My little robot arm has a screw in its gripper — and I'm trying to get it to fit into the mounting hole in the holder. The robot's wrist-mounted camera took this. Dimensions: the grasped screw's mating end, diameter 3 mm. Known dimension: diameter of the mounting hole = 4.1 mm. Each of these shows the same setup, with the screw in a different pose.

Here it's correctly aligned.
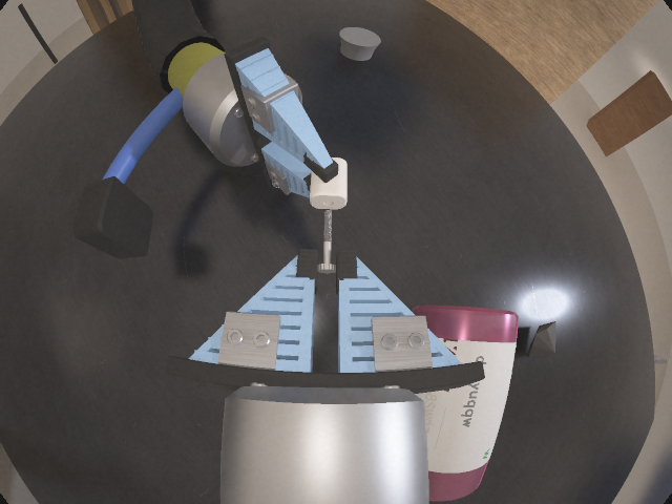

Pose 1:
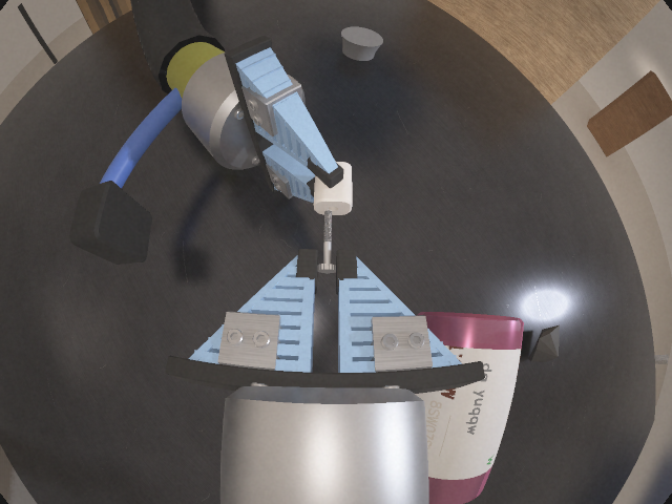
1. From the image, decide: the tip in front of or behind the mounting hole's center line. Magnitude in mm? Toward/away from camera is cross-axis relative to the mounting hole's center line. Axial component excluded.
Behind, 2 mm

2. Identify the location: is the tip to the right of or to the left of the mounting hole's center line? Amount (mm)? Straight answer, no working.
Left, 2 mm

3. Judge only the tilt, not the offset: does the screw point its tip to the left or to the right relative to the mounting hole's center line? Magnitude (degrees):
0°

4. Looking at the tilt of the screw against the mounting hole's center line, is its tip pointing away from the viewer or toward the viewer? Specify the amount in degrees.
0°

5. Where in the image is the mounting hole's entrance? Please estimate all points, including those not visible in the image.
(332, 208)

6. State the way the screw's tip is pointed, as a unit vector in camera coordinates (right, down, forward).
[0.01, -0.96, 0.29]

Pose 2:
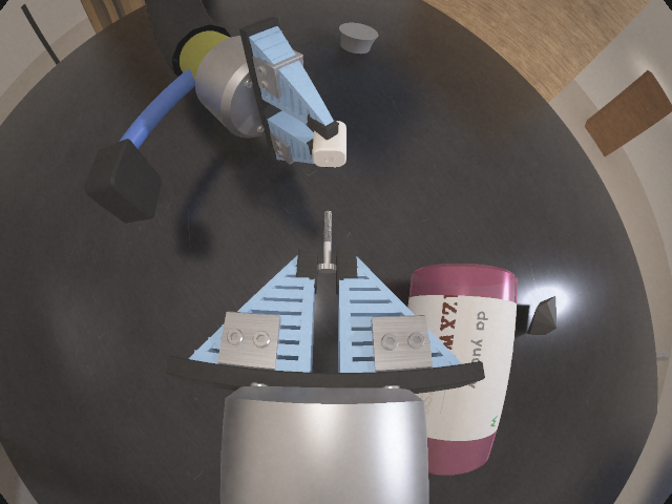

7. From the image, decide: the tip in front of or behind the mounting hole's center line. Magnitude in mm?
Behind, 2 mm

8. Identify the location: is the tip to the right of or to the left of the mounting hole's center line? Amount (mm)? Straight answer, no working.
0 mm

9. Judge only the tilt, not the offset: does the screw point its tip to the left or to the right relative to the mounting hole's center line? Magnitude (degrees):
0°

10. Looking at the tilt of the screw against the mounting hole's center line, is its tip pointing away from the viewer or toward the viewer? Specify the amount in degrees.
Away, 1°

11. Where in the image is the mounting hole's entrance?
(329, 159)

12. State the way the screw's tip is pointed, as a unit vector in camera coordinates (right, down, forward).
[0.01, -0.95, 0.33]

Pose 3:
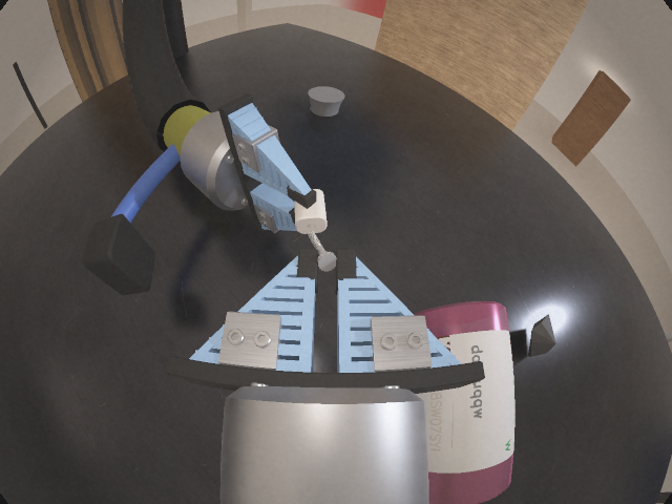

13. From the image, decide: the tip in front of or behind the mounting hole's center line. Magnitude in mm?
In front, 6 mm

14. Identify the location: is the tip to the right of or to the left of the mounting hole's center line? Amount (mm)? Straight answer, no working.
0 mm

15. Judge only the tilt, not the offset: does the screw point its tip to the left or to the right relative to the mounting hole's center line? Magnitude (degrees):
Left, 12°

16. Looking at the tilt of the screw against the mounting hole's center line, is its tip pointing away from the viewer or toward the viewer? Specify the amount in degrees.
Away, 28°

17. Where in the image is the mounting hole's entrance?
(311, 226)

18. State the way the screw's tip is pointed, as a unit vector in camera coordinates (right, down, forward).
[-0.32, -0.48, 0.82]

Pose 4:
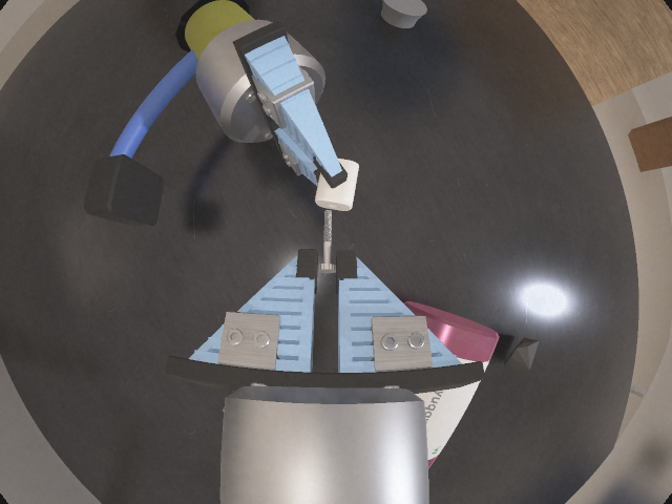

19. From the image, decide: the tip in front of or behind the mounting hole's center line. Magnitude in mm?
0 mm

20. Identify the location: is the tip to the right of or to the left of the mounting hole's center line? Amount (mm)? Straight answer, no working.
Left, 2 mm

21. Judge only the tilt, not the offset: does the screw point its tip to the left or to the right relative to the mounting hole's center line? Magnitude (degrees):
Left, 8°

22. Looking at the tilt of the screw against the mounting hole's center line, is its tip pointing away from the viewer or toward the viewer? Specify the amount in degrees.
Away, 13°

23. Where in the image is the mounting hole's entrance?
(333, 206)

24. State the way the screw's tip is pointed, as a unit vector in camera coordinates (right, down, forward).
[0.01, -0.96, 0.29]

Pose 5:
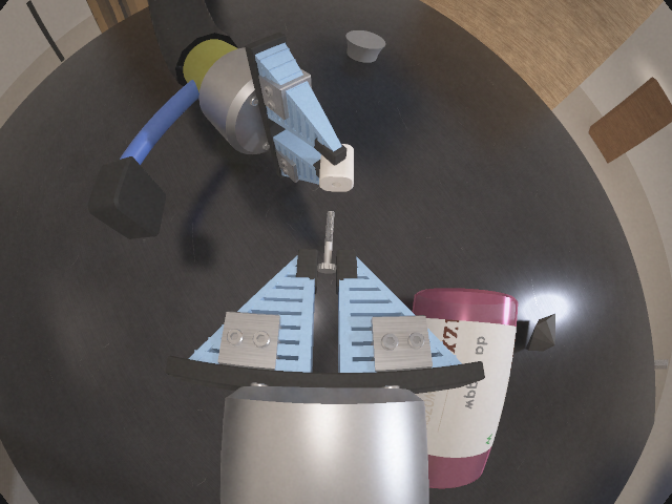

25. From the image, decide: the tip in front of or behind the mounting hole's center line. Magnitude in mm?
In front, 2 mm

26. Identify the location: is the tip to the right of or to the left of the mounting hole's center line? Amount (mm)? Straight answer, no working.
Left, 2 mm

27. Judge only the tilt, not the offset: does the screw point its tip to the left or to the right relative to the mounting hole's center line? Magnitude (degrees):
Right, 1°

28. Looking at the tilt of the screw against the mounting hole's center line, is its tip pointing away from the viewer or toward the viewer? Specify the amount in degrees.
Away, 1°

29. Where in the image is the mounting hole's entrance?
(336, 184)

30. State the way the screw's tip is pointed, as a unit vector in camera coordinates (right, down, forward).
[0.05, -0.94, 0.33]
